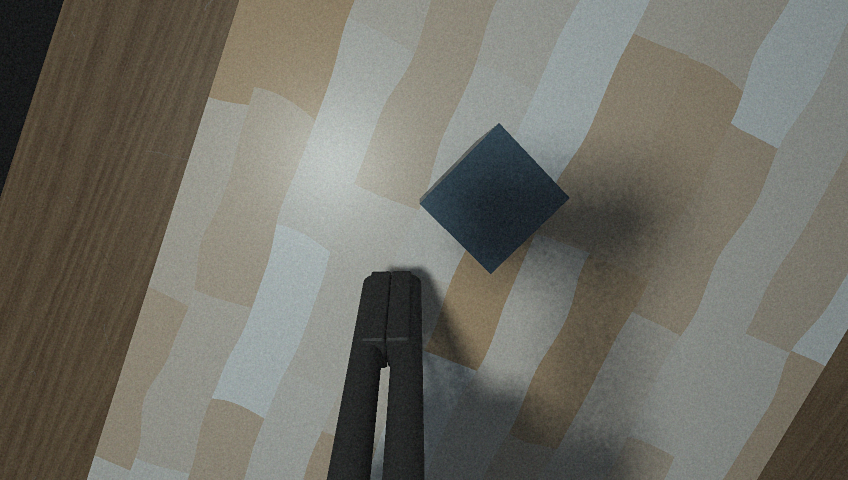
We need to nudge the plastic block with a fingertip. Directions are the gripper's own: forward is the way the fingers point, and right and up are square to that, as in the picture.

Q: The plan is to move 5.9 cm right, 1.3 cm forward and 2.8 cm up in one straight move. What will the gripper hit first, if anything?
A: The plastic block

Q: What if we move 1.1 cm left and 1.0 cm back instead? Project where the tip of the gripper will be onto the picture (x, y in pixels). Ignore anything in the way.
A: (356, 305)
